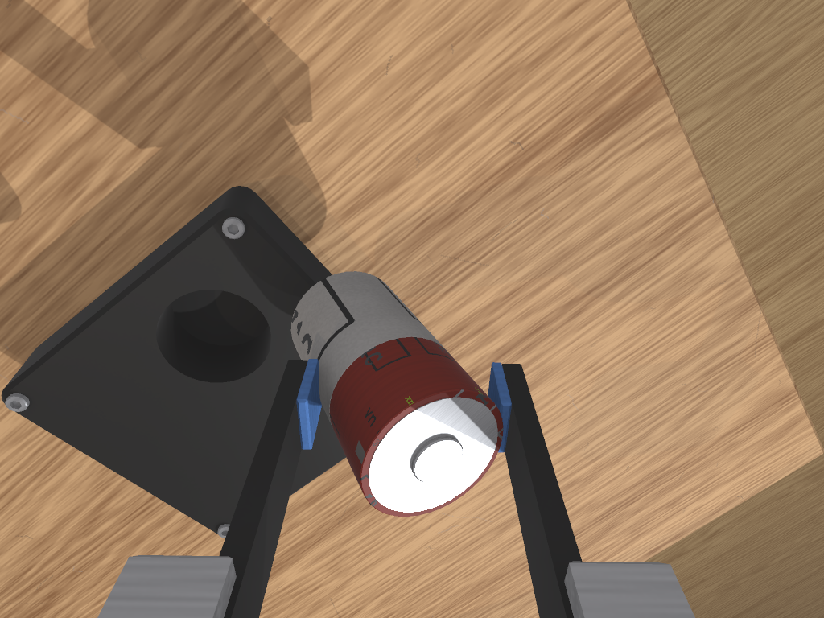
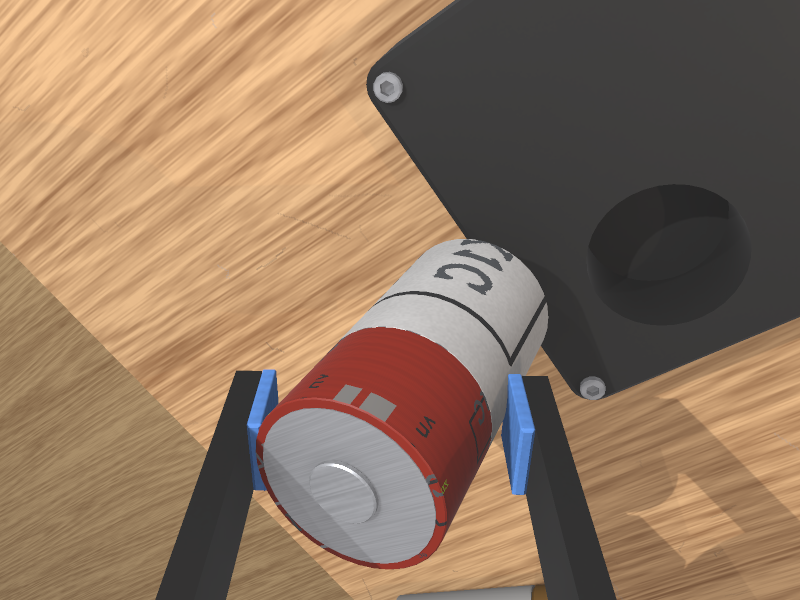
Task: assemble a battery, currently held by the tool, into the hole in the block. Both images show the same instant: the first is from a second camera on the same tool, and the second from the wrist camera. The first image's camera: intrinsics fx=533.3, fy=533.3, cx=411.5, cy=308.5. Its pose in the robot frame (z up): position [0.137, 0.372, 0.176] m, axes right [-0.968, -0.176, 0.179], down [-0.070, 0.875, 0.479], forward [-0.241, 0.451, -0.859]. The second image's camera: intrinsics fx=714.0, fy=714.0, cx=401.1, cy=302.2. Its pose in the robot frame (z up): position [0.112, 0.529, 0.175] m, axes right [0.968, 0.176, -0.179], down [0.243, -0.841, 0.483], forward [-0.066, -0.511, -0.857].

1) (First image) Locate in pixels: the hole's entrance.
(215, 338)
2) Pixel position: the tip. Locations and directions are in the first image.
(345, 321)
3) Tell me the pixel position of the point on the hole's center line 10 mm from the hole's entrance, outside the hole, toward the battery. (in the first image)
(210, 355)
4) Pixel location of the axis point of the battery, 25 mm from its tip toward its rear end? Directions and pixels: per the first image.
(375, 365)
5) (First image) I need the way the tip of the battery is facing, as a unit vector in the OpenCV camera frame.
[-0.41, -0.44, 0.80]
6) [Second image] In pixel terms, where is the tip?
(474, 307)
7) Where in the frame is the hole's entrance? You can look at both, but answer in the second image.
(666, 258)
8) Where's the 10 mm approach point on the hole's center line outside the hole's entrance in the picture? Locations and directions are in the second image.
(673, 279)
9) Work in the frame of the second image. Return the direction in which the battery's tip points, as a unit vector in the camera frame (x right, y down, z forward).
[0.41, -0.45, 0.79]
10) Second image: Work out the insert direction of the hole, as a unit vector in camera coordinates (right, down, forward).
[0.18, -0.48, 0.86]
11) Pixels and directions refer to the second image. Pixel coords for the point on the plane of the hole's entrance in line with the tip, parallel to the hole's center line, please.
(479, 280)
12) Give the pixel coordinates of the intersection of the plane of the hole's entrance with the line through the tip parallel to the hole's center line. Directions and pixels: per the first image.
(342, 301)
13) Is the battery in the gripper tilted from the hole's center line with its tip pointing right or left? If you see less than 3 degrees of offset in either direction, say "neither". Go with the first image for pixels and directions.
left
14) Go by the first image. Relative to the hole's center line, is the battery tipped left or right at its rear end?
right
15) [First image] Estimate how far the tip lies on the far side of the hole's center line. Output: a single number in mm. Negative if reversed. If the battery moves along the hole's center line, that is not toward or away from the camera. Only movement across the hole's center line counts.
-16.3
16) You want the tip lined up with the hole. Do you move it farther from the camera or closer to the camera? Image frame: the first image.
farther
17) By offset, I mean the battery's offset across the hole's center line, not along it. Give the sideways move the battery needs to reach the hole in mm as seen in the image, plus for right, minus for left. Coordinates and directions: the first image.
-38.6 mm
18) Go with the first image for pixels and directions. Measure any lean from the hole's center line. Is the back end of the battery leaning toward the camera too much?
Yes
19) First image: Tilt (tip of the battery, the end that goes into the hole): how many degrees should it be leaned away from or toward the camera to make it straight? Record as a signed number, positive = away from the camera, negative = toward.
-3°
